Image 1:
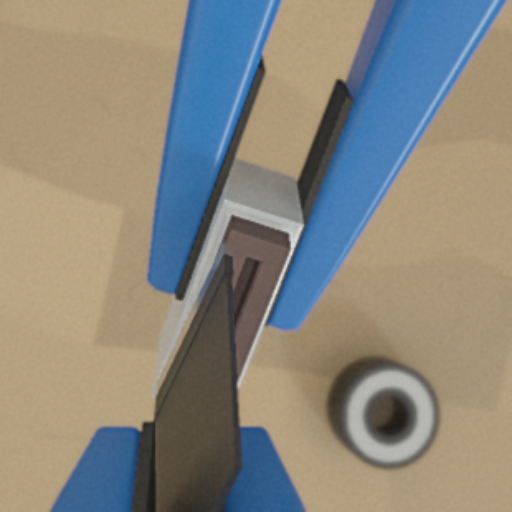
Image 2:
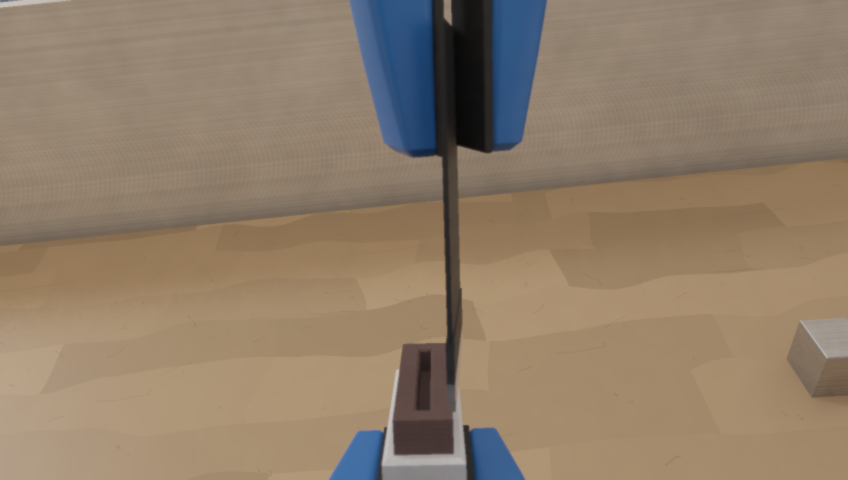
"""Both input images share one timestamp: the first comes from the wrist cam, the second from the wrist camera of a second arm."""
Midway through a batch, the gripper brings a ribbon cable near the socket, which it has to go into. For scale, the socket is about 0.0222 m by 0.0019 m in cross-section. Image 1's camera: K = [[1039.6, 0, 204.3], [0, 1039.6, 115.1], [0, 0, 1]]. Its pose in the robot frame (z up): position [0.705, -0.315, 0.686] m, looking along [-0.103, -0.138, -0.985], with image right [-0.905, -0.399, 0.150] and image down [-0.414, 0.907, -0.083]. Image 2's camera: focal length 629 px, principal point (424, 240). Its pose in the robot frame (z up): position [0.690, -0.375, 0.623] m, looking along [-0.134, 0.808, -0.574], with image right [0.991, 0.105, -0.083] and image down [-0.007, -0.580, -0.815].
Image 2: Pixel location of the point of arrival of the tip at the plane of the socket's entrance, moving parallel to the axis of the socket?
(456, 379)
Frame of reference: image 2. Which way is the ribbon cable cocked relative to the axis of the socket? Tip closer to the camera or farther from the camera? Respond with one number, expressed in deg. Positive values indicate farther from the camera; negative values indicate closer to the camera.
+4
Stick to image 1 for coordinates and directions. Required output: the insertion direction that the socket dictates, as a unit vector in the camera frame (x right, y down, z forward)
[0.03, -0.29, 0.96]
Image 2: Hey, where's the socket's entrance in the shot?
(424, 376)
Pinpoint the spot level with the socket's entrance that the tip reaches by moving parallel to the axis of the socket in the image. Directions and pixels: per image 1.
(193, 311)
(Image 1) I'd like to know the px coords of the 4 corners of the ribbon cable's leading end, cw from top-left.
(223, 241), (231, 245), (164, 385), (156, 382)
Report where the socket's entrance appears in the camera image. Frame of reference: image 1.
(225, 333)
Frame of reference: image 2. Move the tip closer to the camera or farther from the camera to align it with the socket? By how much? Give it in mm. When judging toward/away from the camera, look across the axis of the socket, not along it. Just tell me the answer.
2 mm farther
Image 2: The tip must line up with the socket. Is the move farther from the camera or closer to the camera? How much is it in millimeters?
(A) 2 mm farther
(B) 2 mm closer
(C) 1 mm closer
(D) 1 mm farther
A
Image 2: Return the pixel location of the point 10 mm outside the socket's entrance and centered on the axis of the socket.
(422, 313)
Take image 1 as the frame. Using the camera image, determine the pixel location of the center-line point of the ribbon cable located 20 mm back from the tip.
(191, 391)
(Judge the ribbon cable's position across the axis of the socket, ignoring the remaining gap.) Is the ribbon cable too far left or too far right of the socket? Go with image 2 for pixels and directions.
right
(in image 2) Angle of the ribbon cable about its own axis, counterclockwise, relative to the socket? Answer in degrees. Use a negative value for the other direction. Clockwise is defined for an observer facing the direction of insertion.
-5
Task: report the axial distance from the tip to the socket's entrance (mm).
1
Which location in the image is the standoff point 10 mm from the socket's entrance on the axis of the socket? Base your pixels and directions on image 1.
(224, 374)
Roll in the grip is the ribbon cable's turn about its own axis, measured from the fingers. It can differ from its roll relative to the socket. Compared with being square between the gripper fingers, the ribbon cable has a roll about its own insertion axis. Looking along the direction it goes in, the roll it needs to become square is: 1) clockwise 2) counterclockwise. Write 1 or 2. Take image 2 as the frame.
2
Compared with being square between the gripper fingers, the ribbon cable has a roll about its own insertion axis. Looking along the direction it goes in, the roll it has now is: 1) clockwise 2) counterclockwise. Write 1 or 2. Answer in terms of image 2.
1
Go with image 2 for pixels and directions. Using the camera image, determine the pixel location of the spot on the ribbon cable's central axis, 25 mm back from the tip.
(452, 212)
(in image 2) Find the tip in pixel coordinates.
(456, 374)
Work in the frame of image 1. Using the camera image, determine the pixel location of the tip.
(193, 314)
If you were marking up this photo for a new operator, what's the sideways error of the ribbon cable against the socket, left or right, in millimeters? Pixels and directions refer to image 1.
Left, 4 mm
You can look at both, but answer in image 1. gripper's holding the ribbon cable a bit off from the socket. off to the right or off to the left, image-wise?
to the left
